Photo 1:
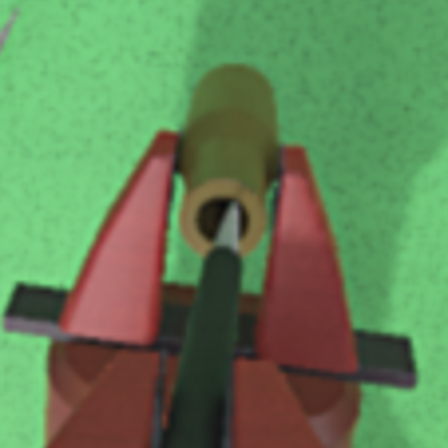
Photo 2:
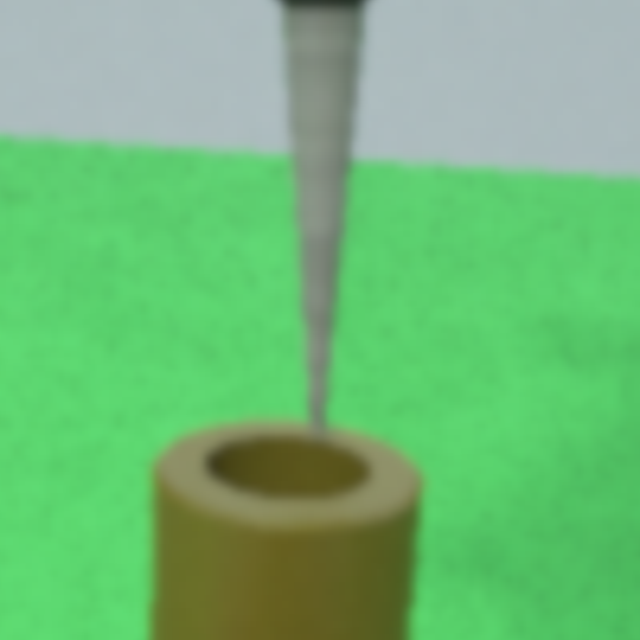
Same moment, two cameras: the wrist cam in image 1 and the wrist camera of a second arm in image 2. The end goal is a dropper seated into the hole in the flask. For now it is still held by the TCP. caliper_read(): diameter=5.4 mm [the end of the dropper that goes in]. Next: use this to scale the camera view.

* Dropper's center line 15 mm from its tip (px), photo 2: (320, 216)
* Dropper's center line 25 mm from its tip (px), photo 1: (225, 254)
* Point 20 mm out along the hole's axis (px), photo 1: (218, 260)
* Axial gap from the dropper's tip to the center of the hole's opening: 1 mm
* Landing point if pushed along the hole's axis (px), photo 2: (316, 444)
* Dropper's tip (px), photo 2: (317, 428)
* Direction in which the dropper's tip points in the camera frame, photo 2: [0.01, 0.96, 0.29]
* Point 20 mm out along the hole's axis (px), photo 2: (302, 169)
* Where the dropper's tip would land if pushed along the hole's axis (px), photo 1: (234, 203)
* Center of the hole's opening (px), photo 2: (287, 466)

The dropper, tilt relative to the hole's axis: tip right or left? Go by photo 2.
Right

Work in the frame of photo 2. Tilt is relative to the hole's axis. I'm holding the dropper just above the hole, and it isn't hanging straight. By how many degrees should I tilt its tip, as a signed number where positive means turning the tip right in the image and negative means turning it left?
-2°

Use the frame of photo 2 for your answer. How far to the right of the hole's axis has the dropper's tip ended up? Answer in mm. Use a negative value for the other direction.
2

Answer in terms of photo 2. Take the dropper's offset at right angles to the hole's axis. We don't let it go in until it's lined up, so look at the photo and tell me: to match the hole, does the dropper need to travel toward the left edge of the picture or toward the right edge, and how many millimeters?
Toward the left edge, 2 mm

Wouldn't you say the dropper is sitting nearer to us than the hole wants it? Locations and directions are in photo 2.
No

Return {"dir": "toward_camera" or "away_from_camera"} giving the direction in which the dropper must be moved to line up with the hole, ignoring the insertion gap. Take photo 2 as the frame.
{"dir": "toward_camera"}
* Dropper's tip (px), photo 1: (233, 205)
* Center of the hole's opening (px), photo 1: (222, 221)
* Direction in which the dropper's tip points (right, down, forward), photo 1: [0.15, -0.23, 0.96]

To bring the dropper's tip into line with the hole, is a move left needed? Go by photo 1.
Yes

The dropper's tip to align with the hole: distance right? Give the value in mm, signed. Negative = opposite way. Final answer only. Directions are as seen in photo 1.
-2
